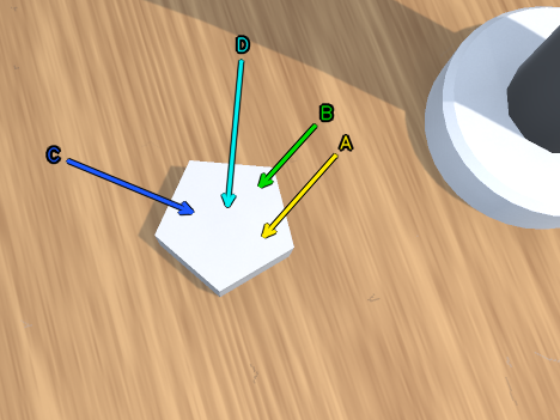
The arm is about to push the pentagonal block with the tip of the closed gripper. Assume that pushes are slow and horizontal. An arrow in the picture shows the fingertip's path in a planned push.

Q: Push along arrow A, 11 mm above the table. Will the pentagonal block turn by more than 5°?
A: Yes.
